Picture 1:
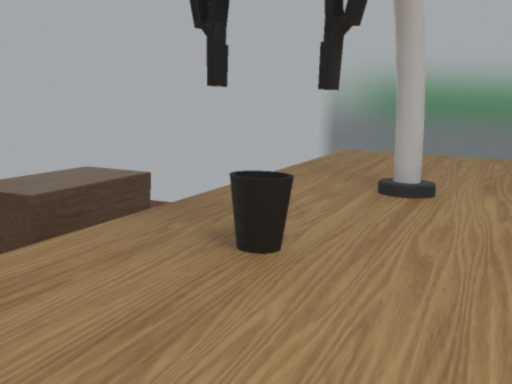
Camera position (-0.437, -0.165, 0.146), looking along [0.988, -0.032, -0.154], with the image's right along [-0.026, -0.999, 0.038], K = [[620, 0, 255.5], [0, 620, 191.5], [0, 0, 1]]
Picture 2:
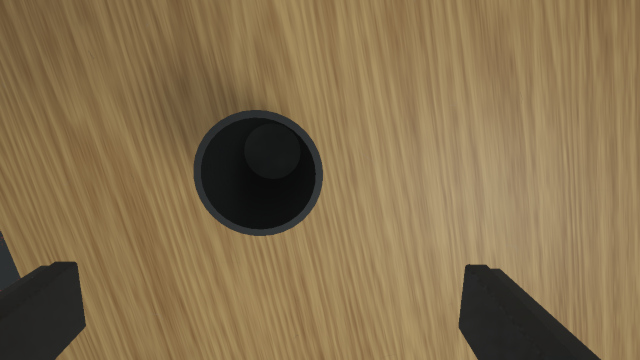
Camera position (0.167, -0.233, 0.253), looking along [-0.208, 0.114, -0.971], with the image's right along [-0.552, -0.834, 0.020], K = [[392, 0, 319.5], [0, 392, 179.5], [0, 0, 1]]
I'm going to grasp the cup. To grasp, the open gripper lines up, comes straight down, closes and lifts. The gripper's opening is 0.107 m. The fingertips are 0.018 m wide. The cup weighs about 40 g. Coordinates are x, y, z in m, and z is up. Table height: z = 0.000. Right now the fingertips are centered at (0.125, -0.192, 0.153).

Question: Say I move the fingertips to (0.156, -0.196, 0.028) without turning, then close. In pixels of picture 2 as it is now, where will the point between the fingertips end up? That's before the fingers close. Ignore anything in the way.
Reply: (269, 138)

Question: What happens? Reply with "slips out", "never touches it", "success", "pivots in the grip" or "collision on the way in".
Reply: success
